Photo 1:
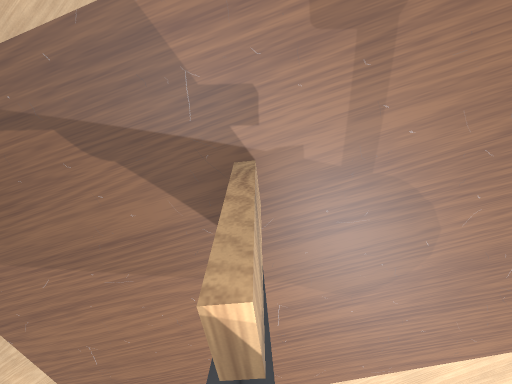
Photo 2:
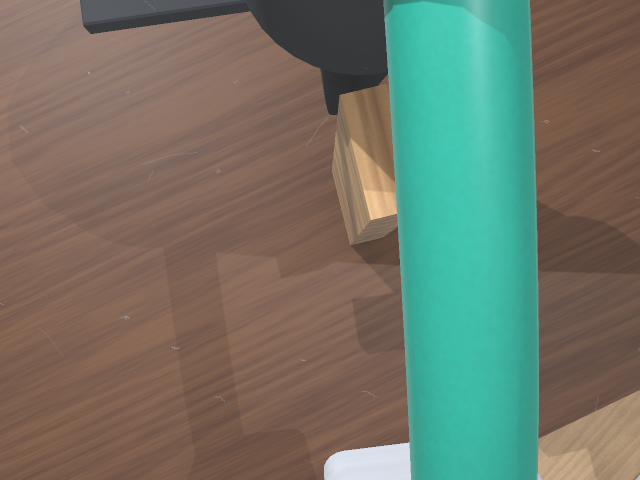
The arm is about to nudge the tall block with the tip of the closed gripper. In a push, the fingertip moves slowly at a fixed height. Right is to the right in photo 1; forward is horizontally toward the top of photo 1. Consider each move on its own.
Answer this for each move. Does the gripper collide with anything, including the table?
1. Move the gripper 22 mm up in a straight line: No.
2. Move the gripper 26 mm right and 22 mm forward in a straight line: Yes.
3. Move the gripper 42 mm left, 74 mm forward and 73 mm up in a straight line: Yes.
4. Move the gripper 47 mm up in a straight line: No.
